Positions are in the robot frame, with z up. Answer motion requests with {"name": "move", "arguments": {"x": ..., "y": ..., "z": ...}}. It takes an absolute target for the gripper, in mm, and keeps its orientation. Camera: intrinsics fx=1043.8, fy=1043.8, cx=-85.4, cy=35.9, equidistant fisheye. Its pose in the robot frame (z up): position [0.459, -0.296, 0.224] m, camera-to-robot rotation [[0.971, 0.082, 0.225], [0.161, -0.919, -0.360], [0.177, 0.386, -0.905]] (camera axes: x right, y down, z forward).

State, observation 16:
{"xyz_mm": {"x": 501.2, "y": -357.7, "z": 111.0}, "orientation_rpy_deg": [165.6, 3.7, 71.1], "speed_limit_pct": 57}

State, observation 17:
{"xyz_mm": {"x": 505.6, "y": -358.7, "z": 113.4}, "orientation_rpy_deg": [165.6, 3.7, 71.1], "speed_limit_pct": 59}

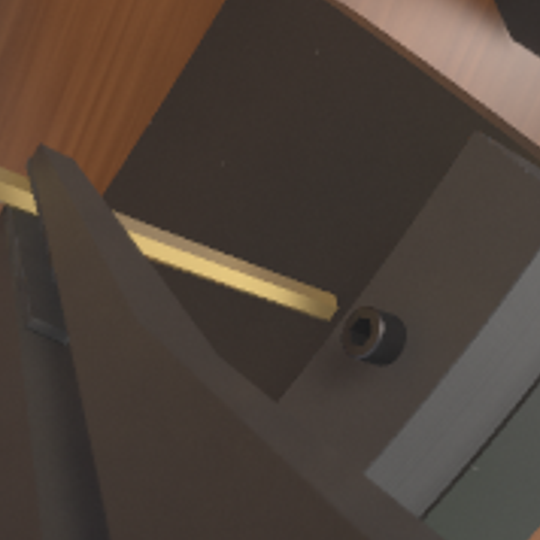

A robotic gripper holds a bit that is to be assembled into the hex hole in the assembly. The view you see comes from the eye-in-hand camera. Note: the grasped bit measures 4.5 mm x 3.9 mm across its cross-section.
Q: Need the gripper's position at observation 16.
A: {"x": 501.2, "y": -357.7, "z": 111.0}
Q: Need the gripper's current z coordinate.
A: 113.4
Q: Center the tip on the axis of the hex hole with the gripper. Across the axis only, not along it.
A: {"name": "move", "arguments": {"x": 505.8, "y": -358.2, "z": 119.3}}
